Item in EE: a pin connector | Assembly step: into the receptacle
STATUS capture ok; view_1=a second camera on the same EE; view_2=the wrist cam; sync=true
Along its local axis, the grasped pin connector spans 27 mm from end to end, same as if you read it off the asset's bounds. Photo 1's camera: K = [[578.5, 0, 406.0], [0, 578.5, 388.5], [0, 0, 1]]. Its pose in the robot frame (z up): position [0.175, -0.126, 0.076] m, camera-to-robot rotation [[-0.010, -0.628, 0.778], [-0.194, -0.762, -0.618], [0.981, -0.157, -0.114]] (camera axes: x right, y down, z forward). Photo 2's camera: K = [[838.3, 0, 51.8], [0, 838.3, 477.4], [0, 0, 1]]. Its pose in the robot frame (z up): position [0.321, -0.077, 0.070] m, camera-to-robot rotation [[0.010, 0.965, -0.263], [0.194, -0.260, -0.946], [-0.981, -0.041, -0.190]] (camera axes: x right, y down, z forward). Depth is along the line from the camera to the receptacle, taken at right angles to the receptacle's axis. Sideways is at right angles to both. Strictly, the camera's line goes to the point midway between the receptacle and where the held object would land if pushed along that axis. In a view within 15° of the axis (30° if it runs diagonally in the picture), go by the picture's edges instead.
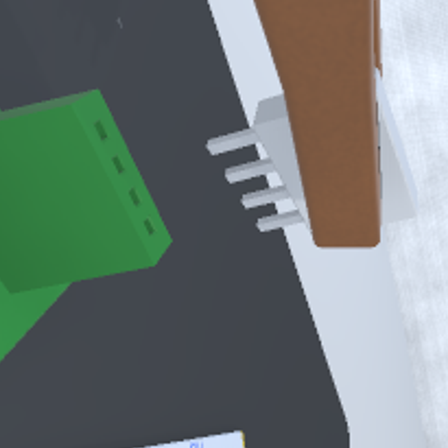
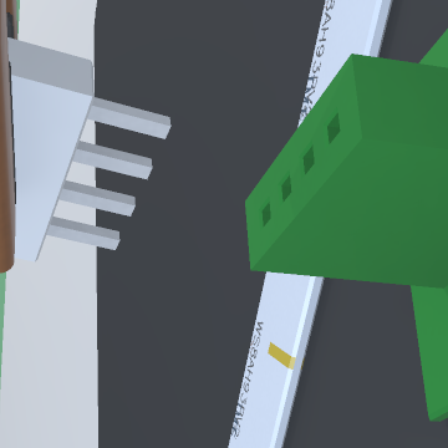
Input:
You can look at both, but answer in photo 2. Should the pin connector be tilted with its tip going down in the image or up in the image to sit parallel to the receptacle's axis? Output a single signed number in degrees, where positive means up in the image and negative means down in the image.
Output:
7
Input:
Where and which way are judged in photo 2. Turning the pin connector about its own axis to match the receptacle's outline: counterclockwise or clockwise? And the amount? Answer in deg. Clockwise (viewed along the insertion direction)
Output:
Clockwise, 17°
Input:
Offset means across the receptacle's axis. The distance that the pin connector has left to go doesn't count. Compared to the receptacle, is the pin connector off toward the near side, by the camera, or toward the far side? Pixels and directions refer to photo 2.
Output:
Toward the far side, 3 mm.
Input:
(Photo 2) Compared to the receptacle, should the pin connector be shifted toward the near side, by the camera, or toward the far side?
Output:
Toward the near side, 3 mm.
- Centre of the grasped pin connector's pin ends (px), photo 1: (236, 189)
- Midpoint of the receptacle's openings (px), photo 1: (127, 181)
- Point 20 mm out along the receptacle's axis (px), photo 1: (249, 155)
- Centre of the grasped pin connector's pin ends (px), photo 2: (140, 188)
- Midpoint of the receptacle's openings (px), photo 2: (295, 174)
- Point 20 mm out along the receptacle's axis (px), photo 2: (115, 153)
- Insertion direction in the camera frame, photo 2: [0.98, 0.04, 0.19]
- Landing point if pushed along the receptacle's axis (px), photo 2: (276, 203)
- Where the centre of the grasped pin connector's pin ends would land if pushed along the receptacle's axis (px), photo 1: (143, 208)
